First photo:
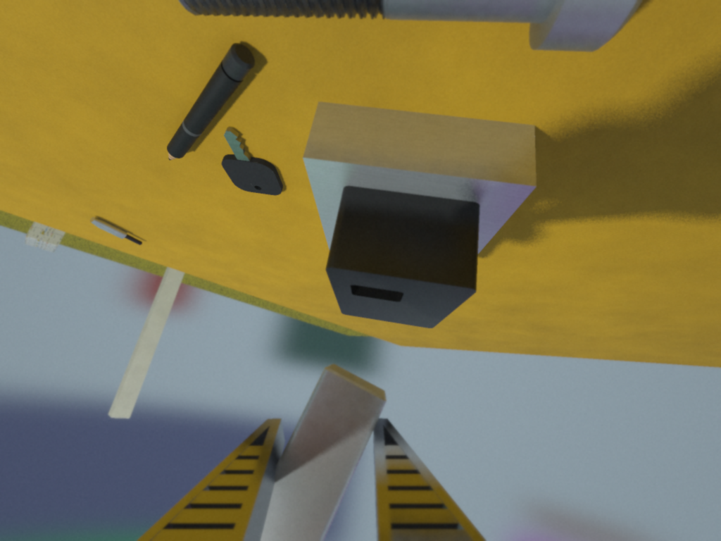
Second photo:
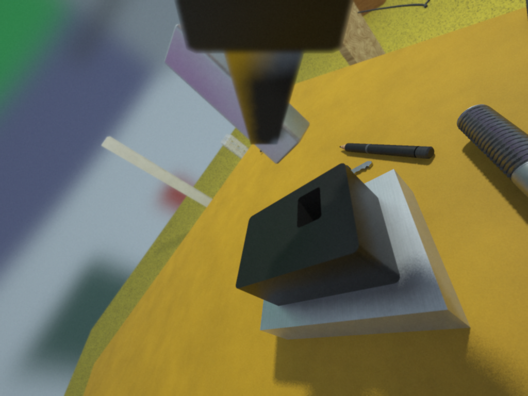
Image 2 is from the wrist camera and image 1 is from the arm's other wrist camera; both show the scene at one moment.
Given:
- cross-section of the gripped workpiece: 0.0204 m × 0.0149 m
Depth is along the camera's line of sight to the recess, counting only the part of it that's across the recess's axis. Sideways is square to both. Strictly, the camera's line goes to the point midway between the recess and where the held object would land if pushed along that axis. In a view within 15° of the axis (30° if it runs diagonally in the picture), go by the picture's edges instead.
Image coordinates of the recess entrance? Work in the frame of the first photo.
[376, 293]

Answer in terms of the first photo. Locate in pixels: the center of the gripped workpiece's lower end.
[357, 379]

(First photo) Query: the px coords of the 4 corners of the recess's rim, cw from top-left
[350, 284], [404, 292], [400, 302], [351, 294]

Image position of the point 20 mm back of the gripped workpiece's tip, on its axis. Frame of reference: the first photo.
[328, 441]

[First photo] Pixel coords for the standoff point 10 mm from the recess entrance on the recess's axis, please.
[372, 317]

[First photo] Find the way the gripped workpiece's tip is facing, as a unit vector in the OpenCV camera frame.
[0.44, -0.88, 0.17]

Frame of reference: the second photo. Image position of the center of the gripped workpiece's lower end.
[294, 143]

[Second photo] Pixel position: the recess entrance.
[308, 207]

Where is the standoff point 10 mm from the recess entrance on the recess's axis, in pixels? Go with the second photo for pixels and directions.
[295, 197]

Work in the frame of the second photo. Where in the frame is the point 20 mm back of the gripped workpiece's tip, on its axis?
[257, 109]

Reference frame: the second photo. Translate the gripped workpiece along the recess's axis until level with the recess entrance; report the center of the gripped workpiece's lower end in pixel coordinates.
[341, 187]

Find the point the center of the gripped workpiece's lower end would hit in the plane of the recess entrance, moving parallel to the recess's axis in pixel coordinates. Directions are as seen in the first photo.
[373, 277]

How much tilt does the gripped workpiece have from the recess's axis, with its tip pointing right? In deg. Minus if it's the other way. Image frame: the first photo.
17

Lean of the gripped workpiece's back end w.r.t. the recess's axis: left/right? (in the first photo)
left

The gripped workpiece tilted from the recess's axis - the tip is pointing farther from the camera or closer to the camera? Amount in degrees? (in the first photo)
8° closer

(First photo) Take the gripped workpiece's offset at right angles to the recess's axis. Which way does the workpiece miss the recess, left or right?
left

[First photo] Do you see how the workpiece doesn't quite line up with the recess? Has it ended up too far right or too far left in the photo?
It's ended up too far left.

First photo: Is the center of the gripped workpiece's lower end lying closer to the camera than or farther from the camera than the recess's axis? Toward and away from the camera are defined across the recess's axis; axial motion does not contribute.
closer

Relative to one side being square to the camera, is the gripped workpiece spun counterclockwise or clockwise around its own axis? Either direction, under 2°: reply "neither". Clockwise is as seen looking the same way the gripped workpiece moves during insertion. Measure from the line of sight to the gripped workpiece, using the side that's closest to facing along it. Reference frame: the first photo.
neither

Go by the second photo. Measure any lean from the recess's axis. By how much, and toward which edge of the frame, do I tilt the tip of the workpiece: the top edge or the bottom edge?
2° toward the top edge

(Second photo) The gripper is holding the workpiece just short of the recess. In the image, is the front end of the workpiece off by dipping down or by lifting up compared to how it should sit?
down

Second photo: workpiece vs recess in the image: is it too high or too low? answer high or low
high

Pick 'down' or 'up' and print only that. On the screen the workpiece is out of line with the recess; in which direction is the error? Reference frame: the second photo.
up
